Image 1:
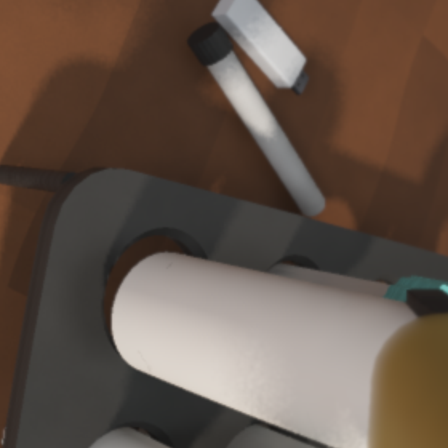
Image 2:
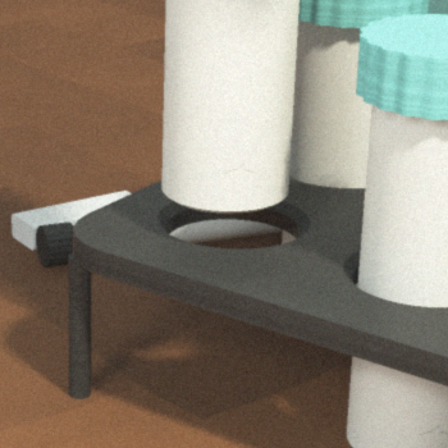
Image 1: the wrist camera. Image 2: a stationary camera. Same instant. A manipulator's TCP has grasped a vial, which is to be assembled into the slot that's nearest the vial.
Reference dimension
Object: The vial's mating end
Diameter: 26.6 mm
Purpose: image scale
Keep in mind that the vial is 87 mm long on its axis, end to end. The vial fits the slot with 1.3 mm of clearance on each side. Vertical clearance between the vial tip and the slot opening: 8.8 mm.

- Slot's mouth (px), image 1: (160, 298)
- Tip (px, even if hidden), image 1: (159, 312)
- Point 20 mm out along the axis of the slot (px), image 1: (219, 315)
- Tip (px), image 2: (224, 192)
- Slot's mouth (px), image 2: (233, 219)
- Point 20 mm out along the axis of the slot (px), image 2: (237, 131)
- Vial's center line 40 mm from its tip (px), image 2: (232, 5)
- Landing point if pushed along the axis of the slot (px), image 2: (223, 231)
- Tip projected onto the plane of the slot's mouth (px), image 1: (135, 304)
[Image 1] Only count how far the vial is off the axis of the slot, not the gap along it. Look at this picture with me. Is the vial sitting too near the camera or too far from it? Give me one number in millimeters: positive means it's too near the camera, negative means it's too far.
+6.7 mm
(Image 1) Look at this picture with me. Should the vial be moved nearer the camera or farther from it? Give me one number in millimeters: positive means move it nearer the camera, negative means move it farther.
-6.7 mm
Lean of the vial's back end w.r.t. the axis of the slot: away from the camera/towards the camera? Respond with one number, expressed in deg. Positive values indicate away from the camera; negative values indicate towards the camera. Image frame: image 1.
0
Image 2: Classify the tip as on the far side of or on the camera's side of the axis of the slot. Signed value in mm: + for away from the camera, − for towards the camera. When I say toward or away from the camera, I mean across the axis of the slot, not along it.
-7.1
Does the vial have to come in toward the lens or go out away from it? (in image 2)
out
